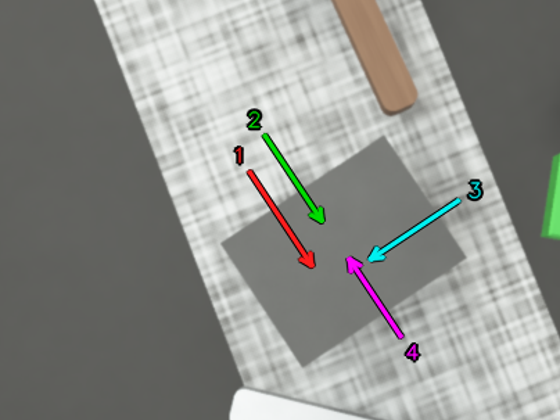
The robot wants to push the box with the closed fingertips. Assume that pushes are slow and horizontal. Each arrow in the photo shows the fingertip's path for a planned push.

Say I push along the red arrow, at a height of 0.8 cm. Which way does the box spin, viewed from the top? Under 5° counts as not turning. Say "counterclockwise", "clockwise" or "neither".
counterclockwise
